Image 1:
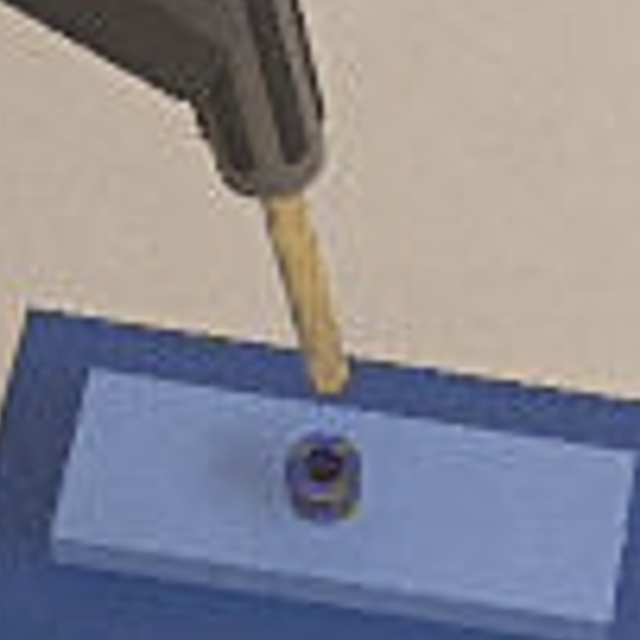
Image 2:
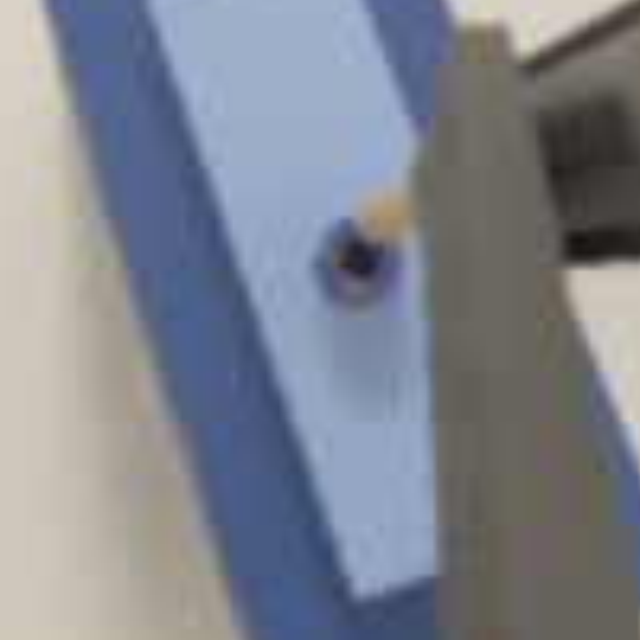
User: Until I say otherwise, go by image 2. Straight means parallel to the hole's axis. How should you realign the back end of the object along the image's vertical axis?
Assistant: Tilt it up
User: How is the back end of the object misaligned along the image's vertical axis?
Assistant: Tilted down
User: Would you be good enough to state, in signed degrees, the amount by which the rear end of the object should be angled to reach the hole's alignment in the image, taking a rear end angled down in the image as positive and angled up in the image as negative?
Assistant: -5.7°
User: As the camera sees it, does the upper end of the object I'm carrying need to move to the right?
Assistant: No
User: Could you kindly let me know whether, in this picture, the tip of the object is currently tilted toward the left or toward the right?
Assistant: The tip is tilted toward the left.
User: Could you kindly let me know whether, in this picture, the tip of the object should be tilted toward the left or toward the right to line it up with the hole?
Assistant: The tip should be tilted toward the right.
